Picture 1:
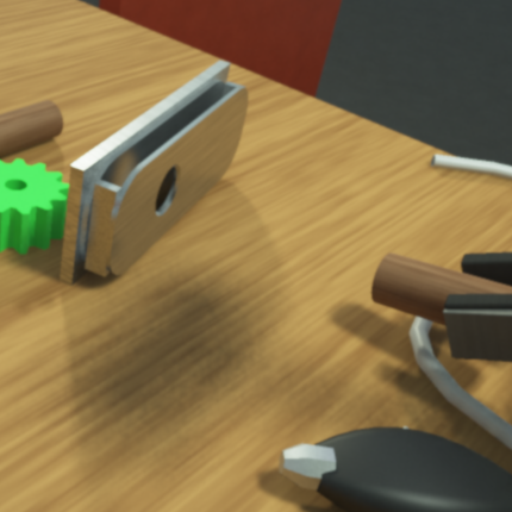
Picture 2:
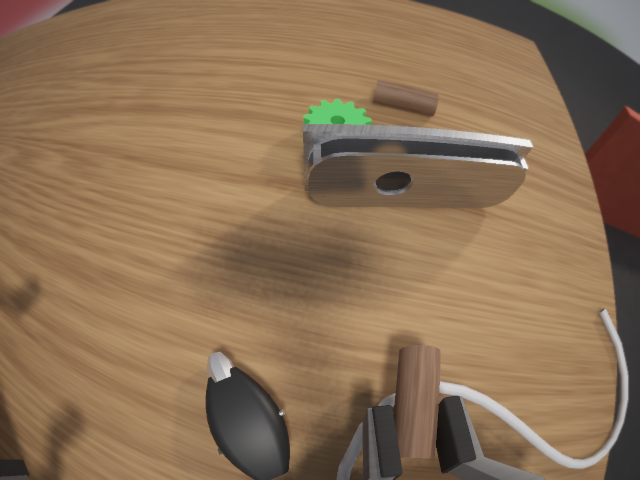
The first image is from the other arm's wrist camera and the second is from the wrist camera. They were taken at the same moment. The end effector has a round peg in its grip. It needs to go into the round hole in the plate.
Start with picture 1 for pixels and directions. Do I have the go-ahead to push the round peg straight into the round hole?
Not yet. Swing the round peg's tail end 4° down in the image and 16° farther from the camera, pivoting on its tip. Move the round peg 2.2 mm up in the image and 4.2 mm closer to the camera. Then guide it straight in.
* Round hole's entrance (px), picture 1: (168, 190)
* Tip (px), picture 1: (383, 277)
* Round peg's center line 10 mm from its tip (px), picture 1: (417, 288)
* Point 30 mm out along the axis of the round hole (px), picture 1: (253, 221)
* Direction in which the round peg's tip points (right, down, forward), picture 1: [-0.71, -0.27, 0.65]
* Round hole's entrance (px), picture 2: (393, 184)
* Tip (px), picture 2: (419, 352)
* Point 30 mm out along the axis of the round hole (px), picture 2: (404, 246)
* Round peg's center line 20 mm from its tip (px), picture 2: (416, 404)
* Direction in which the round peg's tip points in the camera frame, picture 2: [0.17, -0.78, 0.60]
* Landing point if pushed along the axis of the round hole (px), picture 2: (397, 189)
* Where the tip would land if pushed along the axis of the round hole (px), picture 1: (169, 197)
